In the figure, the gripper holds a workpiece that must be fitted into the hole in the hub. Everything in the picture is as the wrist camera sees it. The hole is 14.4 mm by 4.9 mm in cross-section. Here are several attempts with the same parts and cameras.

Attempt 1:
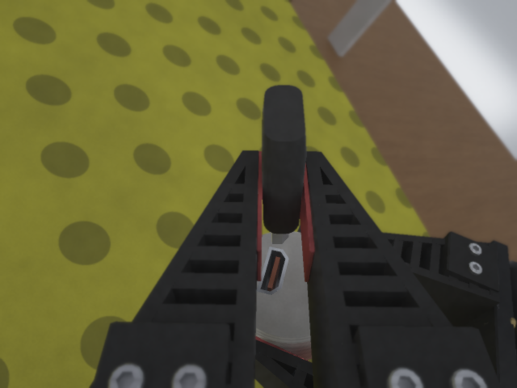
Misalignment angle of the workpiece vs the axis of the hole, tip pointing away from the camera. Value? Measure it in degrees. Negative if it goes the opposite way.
6

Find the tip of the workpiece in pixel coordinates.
[279, 222]

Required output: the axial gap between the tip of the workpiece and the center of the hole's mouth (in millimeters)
17.6 mm

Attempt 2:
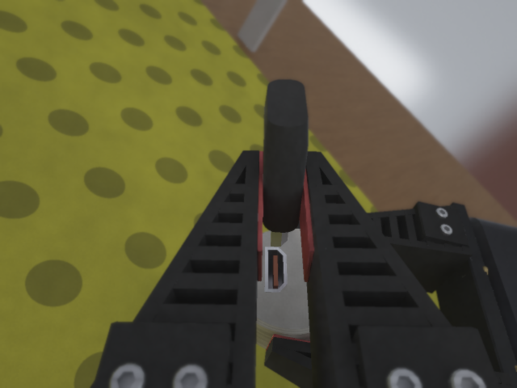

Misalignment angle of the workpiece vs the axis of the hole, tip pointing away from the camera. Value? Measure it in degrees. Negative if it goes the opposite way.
0

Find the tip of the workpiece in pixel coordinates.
[278, 226]

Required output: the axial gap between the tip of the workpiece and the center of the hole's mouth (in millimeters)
21.5 mm

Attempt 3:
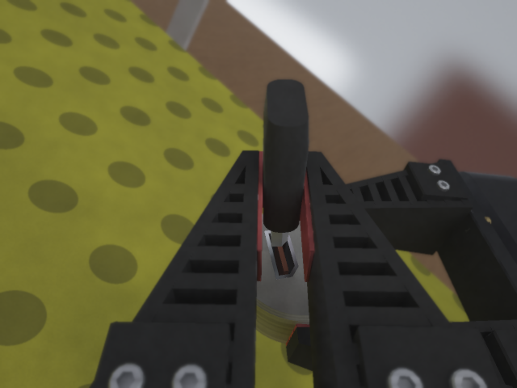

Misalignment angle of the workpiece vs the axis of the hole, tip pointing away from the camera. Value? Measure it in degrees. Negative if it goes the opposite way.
0

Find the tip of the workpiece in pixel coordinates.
[278, 226]

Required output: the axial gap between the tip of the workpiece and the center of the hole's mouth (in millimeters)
6.8 mm
